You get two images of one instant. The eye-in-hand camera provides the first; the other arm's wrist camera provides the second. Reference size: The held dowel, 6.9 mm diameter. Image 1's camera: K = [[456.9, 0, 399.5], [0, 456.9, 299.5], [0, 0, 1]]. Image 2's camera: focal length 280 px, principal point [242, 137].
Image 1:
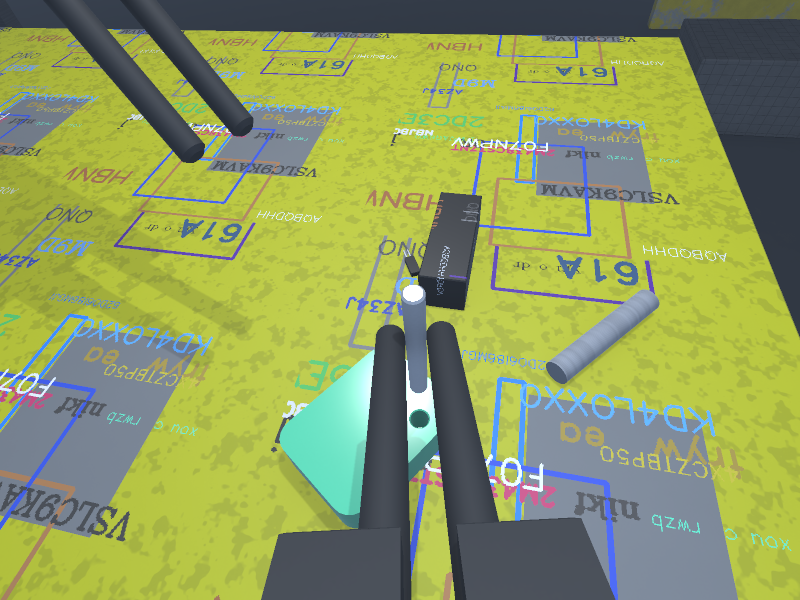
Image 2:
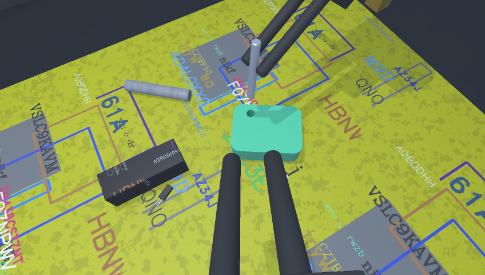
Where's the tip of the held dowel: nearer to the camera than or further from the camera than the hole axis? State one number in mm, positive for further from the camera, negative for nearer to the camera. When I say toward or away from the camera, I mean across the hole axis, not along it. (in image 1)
0.3
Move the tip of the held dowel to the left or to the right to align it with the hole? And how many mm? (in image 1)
0.6 mm left
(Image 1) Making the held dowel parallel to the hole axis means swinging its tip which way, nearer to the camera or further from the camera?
Nearer
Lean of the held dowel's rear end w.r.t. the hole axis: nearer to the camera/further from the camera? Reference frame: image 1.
Nearer
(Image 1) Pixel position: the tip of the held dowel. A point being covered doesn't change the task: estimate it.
[418, 385]
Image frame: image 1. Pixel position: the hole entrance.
[419, 418]
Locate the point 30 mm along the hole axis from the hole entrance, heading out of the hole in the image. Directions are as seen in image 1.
[417, 385]
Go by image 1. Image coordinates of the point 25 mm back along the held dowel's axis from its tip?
[416, 355]
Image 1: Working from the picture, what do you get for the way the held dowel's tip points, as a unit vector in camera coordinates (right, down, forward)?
[0.06, 0.56, 0.82]
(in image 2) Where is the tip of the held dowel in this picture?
[250, 96]
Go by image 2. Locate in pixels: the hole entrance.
[250, 113]
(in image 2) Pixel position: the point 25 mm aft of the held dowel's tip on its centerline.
[252, 77]
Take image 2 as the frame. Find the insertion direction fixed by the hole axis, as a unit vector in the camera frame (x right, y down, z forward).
[0.02, 0.44, 0.90]
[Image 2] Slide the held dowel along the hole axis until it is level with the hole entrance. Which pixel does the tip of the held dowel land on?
[250, 112]
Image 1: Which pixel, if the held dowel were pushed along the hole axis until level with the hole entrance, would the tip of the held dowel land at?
[420, 418]
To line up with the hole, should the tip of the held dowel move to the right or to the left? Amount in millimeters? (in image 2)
0.6 mm right
